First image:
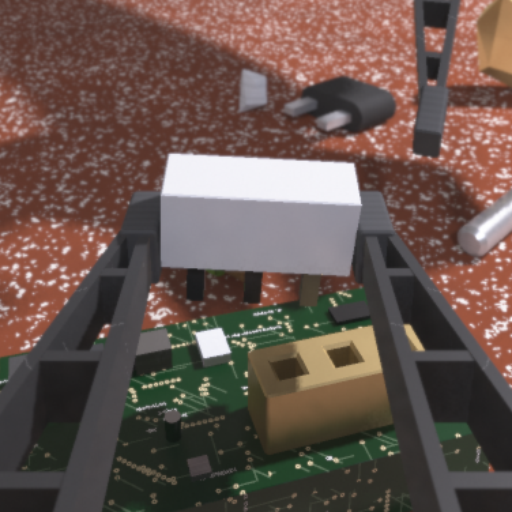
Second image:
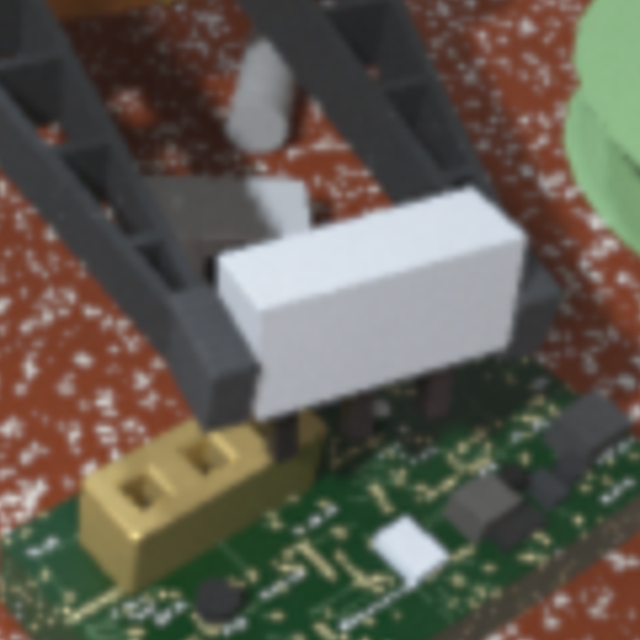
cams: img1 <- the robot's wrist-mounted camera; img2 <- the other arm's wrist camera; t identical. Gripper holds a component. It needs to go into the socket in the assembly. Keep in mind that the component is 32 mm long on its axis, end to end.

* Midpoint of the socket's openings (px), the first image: [342, 353]
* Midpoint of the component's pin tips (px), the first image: [251, 297]
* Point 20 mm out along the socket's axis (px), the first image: [347, 271]
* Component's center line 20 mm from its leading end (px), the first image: [257, 225]
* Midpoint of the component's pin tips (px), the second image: [356, 431]
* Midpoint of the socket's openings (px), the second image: [207, 452]
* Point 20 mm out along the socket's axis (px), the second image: [223, 360]
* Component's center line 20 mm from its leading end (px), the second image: [365, 320]
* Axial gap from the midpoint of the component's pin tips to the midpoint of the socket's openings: 7.7 mm
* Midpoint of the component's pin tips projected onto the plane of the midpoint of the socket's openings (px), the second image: [345, 465]
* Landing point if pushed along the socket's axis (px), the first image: [251, 326]
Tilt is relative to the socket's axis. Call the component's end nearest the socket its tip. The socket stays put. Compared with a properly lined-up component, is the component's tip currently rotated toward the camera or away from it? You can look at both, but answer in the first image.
The tip is rotated 10° away from the camera.
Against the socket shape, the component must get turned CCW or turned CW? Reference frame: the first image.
CCW
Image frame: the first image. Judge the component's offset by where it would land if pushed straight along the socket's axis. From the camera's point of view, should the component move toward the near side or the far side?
Toward the near side.
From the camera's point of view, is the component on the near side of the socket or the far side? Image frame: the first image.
The far side.
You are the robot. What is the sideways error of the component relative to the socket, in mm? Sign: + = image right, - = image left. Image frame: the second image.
+20.3 mm
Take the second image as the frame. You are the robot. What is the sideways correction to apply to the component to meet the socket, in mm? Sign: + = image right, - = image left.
-20.3 mm
